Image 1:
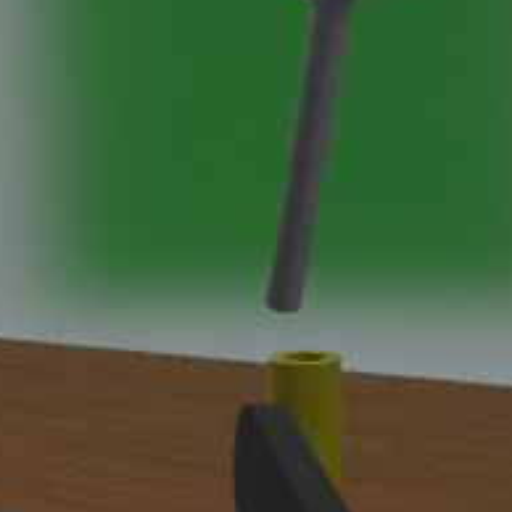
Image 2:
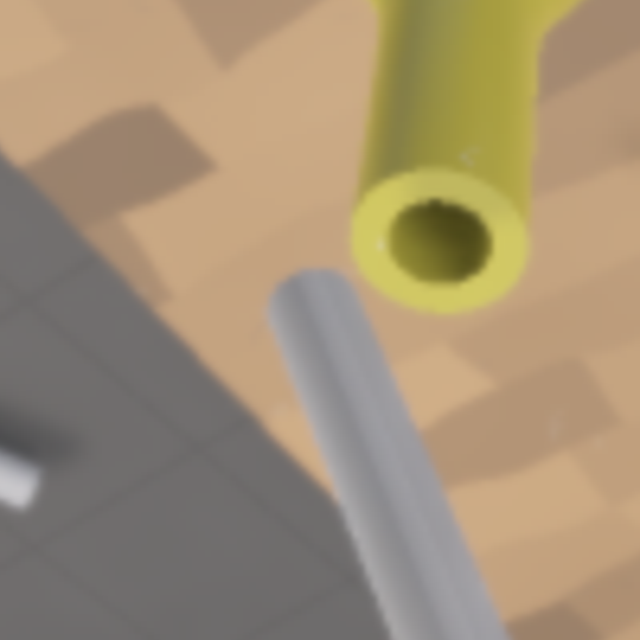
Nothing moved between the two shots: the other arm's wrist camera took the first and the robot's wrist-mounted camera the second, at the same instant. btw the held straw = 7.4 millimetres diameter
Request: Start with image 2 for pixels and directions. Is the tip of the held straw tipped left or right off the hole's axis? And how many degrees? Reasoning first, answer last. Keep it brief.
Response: Tip at (312, 306)
30 mm back along its center line: (412, 546)
If it were straight, that would be at (273, 562)
The difference has a component of 135.9 px right
At about 14.3 px/mm, that's 135.9 / 14.3 = 9.5 mm
Its back end leans asin(9.5 / 30) = 18° that way, so its tip points left
So: 18 degrees left
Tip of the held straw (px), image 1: (282, 305)
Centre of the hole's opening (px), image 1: (304, 357)
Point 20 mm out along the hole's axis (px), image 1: (303, 258)
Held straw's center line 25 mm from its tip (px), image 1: (301, 192)
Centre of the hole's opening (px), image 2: (439, 243)
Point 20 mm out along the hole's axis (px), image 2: (425, 395)
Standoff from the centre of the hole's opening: 9.2 mm
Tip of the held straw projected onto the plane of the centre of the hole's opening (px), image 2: (323, 238)
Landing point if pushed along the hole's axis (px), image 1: (283, 348)
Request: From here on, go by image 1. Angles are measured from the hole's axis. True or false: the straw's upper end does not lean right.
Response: false
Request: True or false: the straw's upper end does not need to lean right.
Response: true
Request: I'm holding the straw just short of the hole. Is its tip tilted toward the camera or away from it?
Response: Away from the camera.
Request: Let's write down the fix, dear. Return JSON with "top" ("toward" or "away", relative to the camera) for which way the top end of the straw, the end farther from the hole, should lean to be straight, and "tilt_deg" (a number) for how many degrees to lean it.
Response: {"top": "away", "tilt_deg": 16}
